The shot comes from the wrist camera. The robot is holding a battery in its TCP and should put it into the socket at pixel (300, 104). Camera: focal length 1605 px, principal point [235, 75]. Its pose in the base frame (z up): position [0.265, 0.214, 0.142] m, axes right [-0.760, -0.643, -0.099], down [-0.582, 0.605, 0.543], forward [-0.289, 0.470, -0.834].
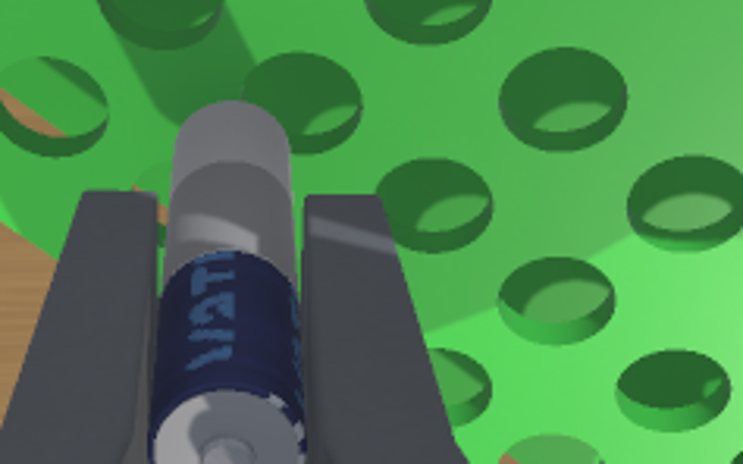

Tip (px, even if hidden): [231, 151]
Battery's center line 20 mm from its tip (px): [229, 264]
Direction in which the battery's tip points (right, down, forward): [0.01, -0.40, 0.92]
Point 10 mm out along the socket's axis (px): [293, 170]
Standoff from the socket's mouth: 0.3 cm
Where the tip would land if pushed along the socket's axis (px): [235, 132]
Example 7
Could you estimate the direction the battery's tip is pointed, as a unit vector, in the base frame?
[-0.03, 0.18, -0.98]
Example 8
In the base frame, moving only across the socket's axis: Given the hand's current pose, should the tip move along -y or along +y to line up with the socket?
-y
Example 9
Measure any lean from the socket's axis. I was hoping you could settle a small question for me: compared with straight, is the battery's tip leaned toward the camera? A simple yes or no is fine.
No
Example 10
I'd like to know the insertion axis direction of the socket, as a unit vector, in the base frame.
[0.00, 0.00, -1.00]
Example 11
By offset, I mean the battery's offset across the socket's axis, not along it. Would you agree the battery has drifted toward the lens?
No
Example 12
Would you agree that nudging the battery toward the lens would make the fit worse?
No
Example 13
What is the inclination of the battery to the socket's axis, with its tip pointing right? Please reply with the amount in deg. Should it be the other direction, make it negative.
-4
